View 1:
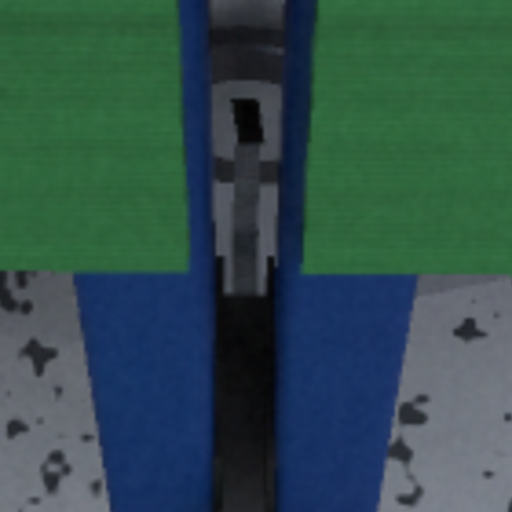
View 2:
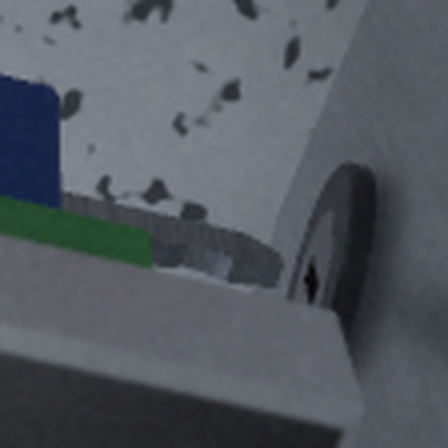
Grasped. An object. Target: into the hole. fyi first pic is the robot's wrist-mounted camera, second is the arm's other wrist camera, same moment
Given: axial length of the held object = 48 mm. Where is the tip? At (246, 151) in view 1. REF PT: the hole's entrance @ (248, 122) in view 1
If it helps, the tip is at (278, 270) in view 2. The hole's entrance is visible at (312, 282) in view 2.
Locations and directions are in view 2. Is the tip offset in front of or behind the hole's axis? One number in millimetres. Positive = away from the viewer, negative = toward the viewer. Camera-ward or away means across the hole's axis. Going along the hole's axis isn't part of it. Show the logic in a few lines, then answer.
View 2: tip at (278, 270), hole at (312, 282)
View 1: tip at (246, 151), hole at (248, 122)
Let g be the gap along the axis, d the offset away from view 2's camera, and s the offset downward in view 2
s ≈ -0.1 mm
In view 2 it looks 3.2 mm out along the axis: 0.98 g + 0.18 d = 3.2
In view 1 it looks -0.1 mm across the axis (right is positive): 0.44 d + 0.9 s = -0.1
Solving: g = 3.3 mm, d = 0.0 mm
=> 0.0
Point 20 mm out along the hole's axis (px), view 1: (239, 309)
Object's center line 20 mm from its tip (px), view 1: (245, 331)
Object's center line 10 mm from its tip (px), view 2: (173, 246)
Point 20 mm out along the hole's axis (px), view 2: (103, 216)
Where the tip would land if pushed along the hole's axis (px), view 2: (312, 281)
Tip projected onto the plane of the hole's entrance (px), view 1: (247, 122)
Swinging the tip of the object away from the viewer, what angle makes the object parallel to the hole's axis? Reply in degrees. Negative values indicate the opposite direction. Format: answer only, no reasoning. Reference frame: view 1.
-5
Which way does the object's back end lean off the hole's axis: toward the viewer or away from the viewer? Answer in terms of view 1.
Toward
